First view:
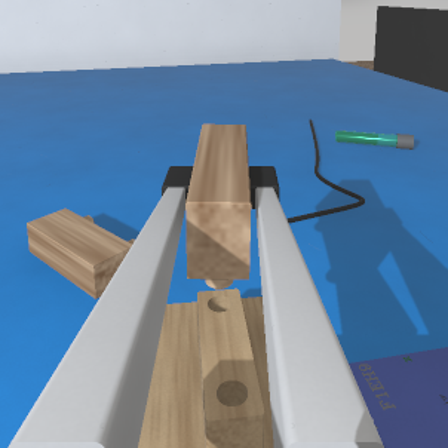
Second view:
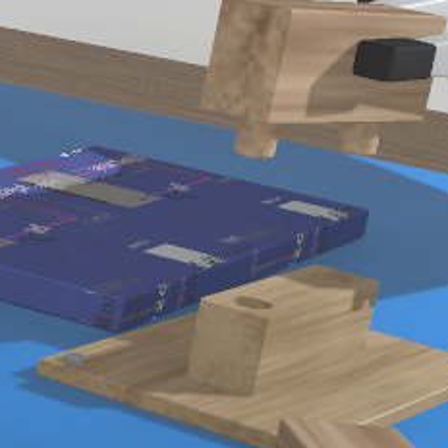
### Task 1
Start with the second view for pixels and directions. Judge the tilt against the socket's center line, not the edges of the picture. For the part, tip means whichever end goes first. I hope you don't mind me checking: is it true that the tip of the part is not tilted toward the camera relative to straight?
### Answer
No
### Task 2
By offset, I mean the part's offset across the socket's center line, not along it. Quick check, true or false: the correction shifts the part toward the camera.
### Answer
False
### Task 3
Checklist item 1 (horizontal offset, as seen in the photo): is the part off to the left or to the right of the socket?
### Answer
Left
